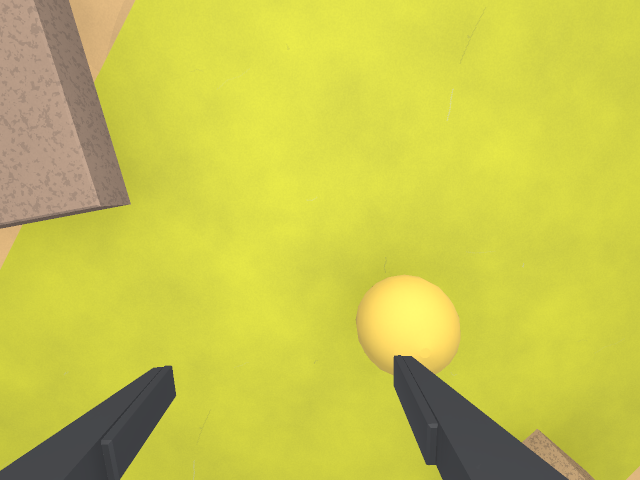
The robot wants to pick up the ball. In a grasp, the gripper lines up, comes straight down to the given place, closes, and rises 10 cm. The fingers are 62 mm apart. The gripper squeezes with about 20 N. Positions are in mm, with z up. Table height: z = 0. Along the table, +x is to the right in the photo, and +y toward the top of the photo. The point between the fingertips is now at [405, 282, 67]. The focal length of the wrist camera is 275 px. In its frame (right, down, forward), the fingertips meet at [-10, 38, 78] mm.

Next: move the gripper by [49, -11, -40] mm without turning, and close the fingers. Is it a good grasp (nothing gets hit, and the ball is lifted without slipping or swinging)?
Yes

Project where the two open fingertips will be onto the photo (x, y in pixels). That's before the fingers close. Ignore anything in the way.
[335, 339] and [476, 333]

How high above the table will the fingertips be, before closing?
27 mm

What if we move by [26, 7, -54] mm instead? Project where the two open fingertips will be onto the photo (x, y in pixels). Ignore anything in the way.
[285, 289] and [415, 284]

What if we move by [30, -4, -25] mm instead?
[290, 342] and [453, 335]
